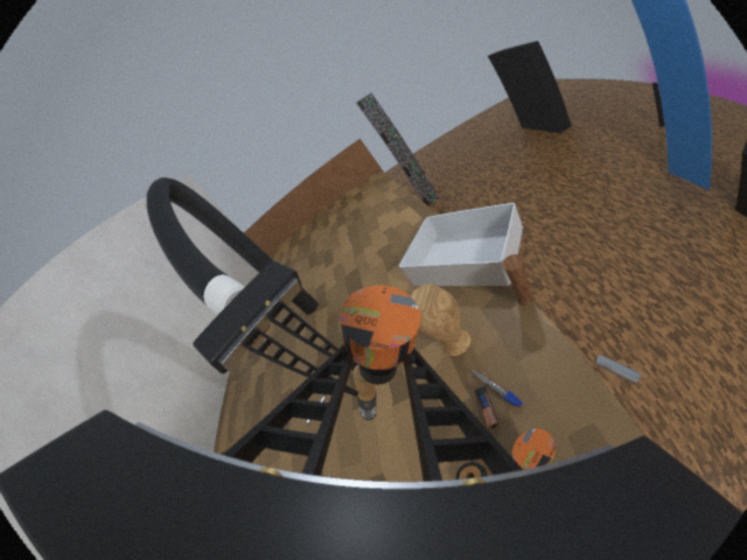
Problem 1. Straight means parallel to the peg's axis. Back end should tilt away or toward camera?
toward

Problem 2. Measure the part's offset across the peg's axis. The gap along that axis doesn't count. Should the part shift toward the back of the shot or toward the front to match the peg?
Toward the back

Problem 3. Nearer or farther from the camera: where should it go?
farther

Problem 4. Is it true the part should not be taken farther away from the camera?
No

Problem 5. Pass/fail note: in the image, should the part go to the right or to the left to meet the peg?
To the left

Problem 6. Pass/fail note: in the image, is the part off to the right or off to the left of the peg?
Off to the right
